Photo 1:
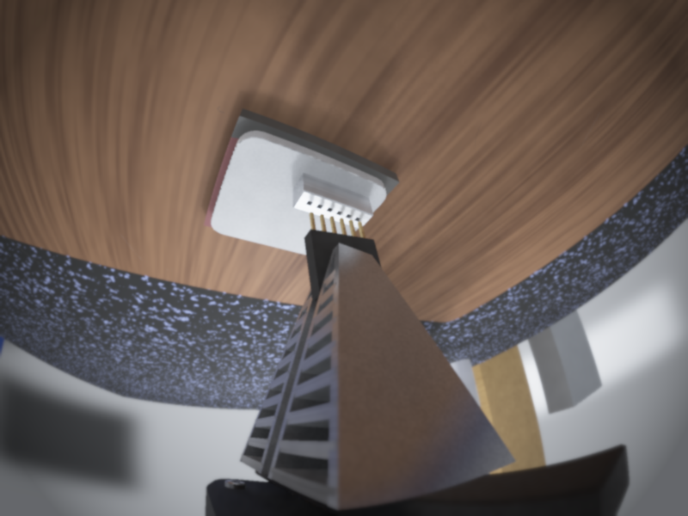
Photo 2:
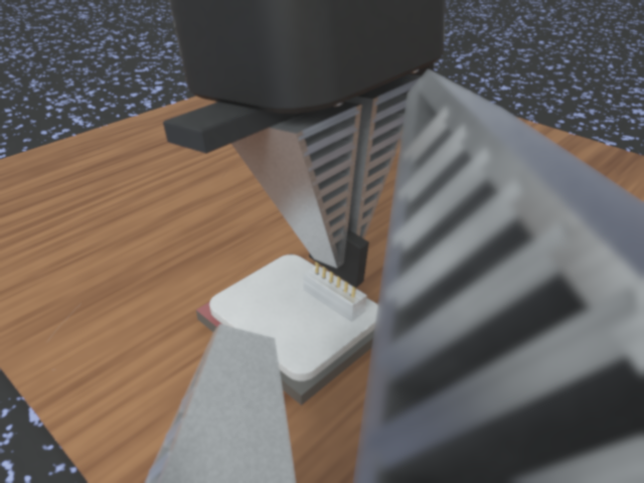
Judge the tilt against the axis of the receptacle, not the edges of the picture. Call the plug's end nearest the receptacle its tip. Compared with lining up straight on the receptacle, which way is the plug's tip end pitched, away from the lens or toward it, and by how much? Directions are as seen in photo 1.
Toward the lens, 7°

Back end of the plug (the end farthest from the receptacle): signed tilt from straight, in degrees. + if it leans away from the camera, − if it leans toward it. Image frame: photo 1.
7°

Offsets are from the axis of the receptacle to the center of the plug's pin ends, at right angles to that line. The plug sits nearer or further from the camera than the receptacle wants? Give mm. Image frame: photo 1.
Further, 1.6 mm.

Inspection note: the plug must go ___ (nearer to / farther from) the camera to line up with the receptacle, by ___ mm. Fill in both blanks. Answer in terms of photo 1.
Nearer to, 1.6 mm

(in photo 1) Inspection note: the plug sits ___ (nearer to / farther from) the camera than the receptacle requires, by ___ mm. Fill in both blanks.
Farther from, 1.6 mm

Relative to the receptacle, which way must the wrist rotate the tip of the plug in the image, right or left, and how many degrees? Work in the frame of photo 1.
Right, 3 degrees

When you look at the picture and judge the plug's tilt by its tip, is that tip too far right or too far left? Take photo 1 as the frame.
The tip is too far left.

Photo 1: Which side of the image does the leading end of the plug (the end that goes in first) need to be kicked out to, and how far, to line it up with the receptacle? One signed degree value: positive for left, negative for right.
-3°

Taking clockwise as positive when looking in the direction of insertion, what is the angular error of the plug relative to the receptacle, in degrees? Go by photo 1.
-3°

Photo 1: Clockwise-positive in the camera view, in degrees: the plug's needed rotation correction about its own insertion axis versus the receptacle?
3°

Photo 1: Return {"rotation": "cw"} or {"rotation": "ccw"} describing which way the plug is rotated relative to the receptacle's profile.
{"rotation": "ccw"}
